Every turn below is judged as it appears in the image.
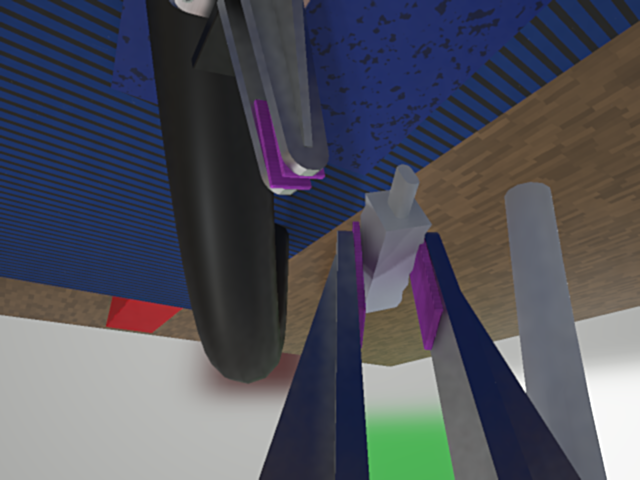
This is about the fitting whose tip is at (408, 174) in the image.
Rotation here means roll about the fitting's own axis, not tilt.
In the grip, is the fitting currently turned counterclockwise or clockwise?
Counterclockwise
